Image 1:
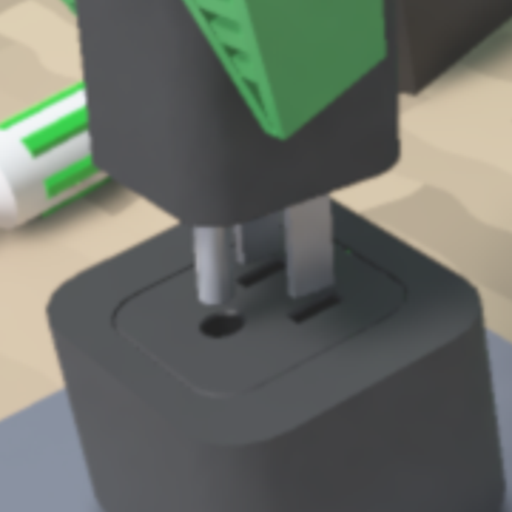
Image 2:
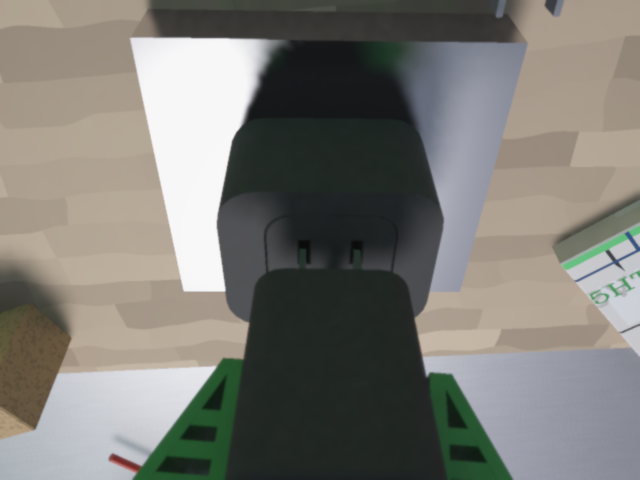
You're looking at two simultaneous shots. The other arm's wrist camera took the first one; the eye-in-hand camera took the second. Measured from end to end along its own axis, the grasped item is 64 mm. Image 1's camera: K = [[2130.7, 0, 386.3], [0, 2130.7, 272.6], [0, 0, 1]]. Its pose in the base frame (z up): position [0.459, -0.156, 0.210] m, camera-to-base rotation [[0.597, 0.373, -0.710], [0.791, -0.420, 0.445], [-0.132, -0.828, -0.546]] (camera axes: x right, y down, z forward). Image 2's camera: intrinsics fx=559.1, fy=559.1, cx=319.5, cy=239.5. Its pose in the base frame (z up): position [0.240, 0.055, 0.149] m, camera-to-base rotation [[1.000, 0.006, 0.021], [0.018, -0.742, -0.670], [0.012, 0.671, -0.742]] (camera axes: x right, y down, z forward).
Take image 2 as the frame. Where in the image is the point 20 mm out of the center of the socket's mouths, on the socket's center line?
(332,331)

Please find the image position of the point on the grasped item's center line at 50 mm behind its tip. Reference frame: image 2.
(332,456)

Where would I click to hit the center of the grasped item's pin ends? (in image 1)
(253,285)

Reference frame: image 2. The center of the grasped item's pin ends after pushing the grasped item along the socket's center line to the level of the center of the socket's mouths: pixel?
(328,267)

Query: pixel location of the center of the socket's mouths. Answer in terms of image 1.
(258,305)

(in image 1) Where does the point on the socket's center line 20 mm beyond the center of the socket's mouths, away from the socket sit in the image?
(233,180)

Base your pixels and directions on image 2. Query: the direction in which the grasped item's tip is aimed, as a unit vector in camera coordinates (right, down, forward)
[0.00, -0.56, 0.83]

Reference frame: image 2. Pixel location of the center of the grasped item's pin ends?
(328,276)

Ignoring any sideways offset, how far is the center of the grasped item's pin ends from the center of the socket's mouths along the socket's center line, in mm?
3.0 mm

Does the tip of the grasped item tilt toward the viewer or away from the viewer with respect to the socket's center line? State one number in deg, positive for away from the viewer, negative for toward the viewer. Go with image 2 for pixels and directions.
8

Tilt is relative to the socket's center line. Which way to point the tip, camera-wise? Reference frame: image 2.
Toward the camera.

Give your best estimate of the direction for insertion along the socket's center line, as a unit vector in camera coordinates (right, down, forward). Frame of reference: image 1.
[0.13, 0.83, 0.55]

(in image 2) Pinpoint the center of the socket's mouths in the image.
(329,267)

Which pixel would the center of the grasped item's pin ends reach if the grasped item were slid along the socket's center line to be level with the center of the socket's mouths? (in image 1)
(257,304)

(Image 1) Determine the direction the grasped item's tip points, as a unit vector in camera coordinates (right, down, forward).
[0.03, 0.88, 0.47]

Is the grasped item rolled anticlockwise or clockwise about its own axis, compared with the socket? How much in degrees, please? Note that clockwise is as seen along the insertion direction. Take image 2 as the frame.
0 degrees
